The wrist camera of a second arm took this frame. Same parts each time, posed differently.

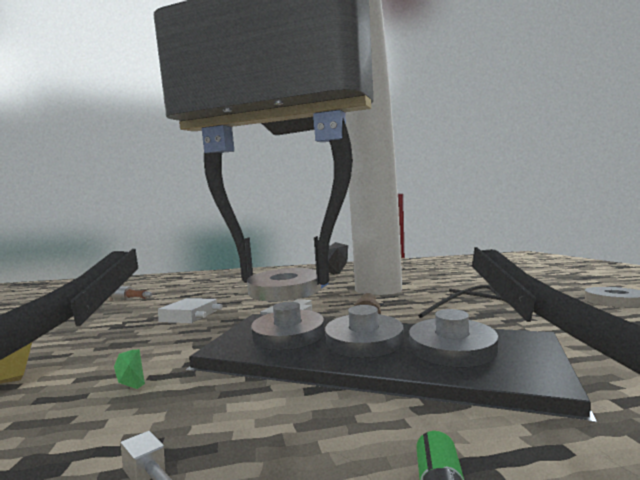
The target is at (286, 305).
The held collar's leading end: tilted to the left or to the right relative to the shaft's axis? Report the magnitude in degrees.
0°
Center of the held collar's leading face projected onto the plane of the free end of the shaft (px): (286, 305)
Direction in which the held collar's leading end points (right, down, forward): [0.07, 0.99, 0.15]
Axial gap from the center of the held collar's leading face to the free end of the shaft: 11.2 mm

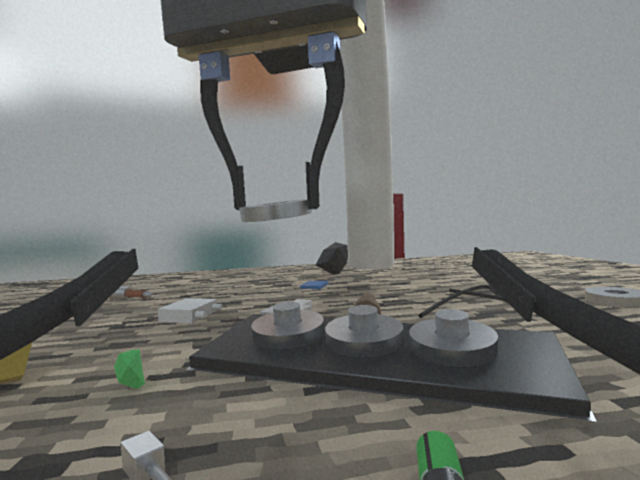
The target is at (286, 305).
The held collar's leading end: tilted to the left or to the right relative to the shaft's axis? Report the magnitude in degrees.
3° right
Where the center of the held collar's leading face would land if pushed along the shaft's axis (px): (284, 299)
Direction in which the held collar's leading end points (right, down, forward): [0.12, 0.98, 0.14]
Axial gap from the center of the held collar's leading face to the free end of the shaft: 60.9 mm

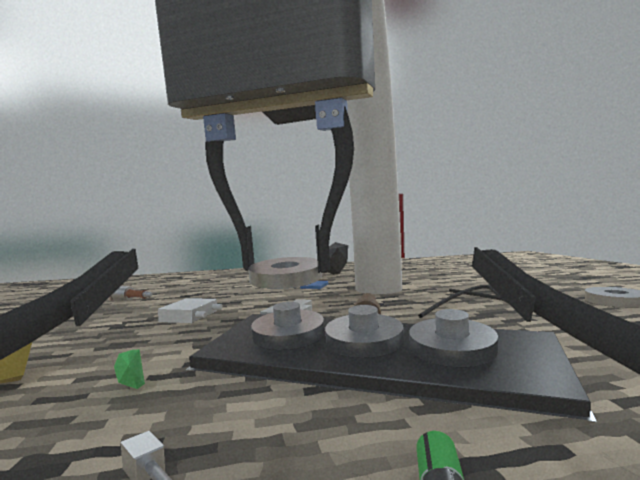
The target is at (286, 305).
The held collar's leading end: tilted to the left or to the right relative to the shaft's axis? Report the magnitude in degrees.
0°
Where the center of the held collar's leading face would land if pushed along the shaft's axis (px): (288, 304)
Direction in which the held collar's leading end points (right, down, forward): [0.07, 0.98, 0.17]
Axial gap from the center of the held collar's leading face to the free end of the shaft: 18.7 mm

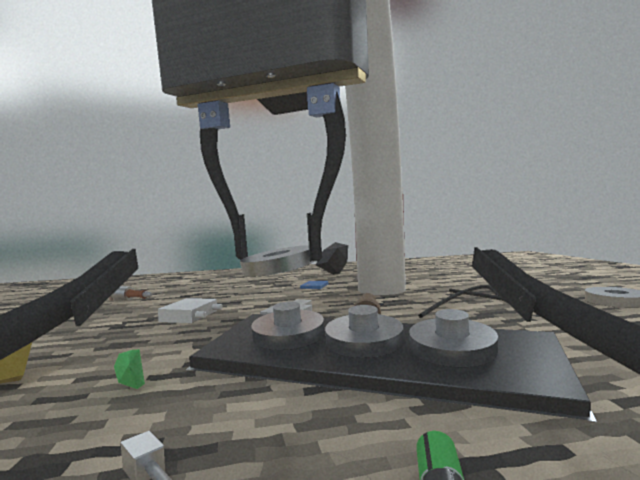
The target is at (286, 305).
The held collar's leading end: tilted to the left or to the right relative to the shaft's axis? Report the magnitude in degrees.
6° right
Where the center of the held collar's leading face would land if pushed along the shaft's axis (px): (282, 305)
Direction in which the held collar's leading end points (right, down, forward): [0.18, 0.98, 0.11]
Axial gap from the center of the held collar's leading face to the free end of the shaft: 27.3 mm

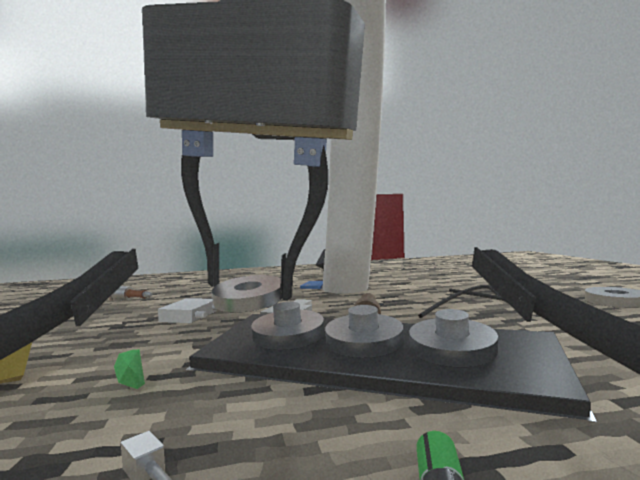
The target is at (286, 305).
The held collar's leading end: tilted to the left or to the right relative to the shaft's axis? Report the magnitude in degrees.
1° right
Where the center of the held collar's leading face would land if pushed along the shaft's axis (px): (250, 304)
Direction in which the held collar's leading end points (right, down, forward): [0.08, 0.98, 0.21]
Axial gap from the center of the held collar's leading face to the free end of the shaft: 4.6 mm

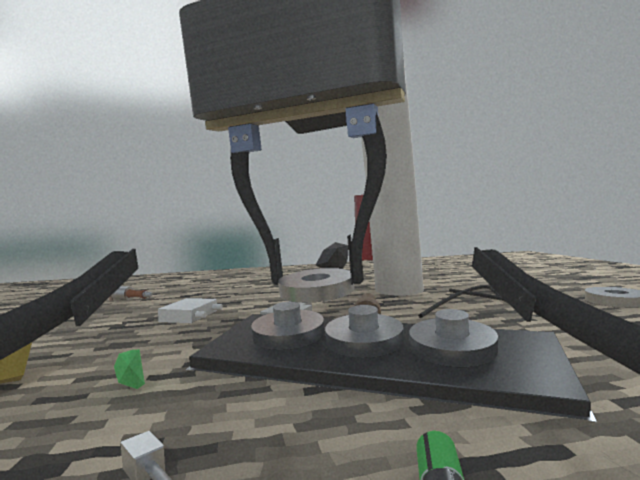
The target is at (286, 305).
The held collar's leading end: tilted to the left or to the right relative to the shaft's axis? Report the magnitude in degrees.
1° right
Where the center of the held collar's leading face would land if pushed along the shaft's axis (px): (318, 306)
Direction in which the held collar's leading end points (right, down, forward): [0.10, 0.99, 0.14]
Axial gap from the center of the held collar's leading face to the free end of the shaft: 11.0 mm

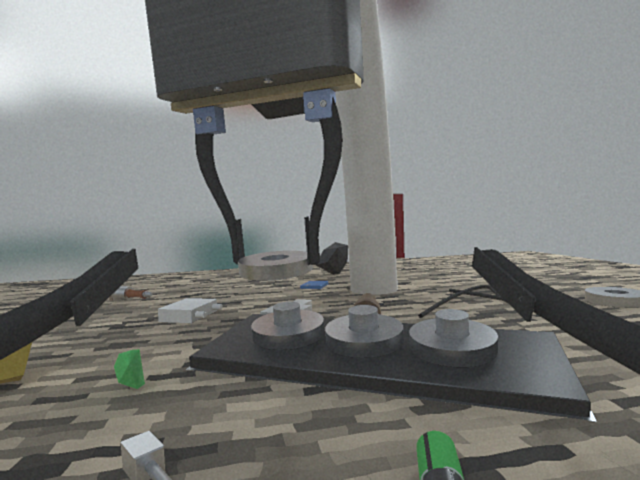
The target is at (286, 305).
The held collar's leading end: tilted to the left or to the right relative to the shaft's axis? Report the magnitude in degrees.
0°
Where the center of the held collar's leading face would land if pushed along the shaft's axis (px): (279, 305)
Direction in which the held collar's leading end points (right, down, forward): [0.07, 0.99, 0.15]
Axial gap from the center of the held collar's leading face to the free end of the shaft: 24.4 mm

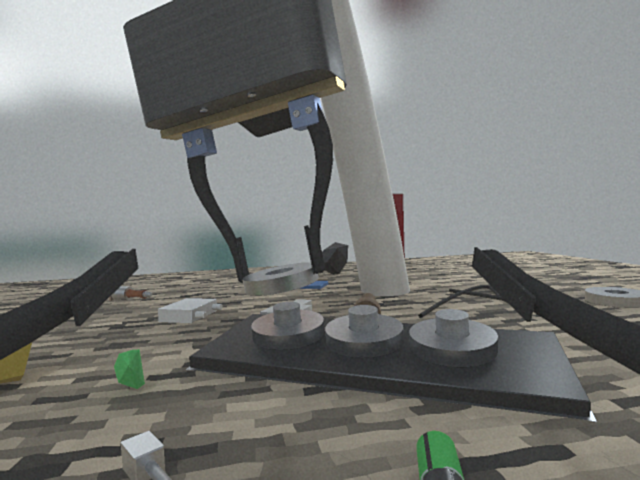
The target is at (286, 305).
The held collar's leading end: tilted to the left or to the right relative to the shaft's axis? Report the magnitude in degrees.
7° right
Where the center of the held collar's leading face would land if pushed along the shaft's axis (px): (284, 307)
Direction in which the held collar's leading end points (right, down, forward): [0.19, 0.98, 0.09]
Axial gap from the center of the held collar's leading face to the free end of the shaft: 16.0 mm
